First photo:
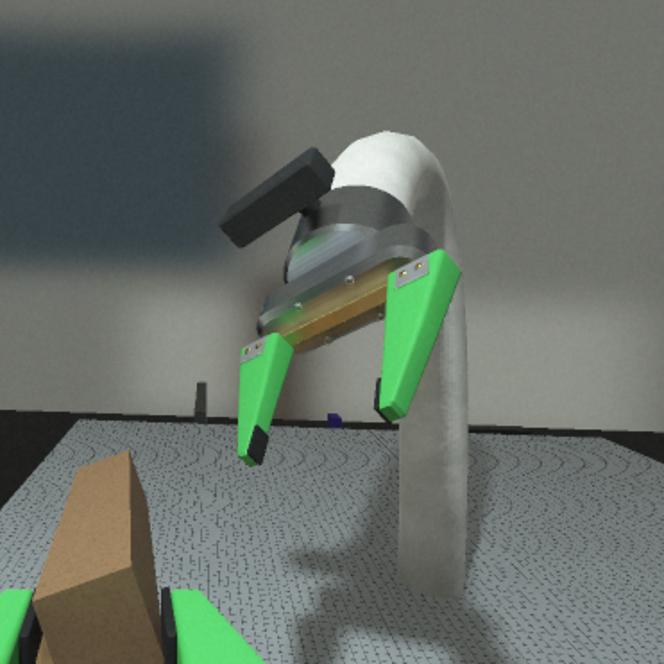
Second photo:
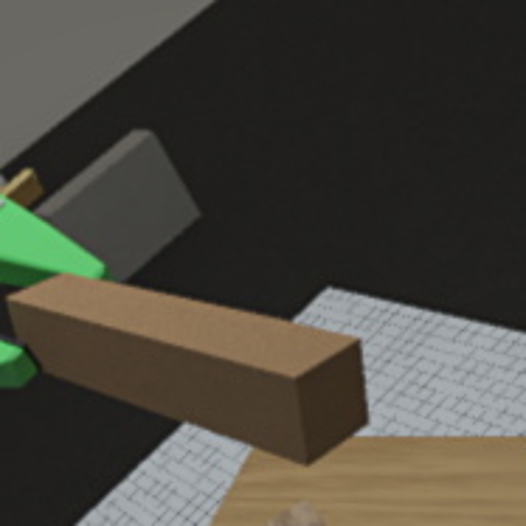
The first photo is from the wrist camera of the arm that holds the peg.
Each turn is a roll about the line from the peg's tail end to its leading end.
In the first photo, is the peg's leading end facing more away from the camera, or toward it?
Away
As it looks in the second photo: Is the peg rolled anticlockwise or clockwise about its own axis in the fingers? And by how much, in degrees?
Clockwise, 20°
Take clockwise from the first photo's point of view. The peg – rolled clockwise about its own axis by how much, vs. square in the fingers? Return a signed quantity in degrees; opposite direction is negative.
-20
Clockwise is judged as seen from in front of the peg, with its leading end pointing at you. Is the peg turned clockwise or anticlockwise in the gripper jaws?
Clockwise
